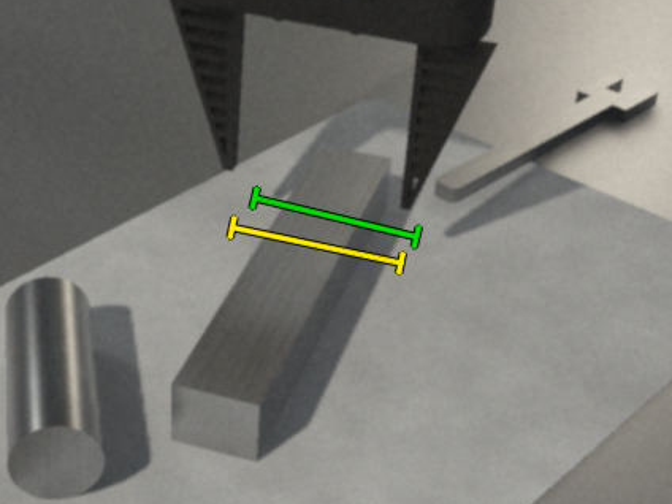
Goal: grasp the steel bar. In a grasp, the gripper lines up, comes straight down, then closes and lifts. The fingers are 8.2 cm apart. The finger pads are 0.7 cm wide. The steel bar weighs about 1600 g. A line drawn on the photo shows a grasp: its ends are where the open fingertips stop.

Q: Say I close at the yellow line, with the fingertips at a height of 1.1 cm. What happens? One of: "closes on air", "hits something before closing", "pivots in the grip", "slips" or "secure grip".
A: pivots in the grip
